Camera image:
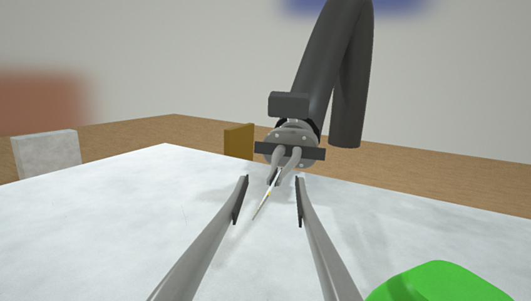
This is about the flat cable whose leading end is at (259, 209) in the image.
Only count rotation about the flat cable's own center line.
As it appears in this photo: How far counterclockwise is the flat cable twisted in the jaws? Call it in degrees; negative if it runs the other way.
-26.6
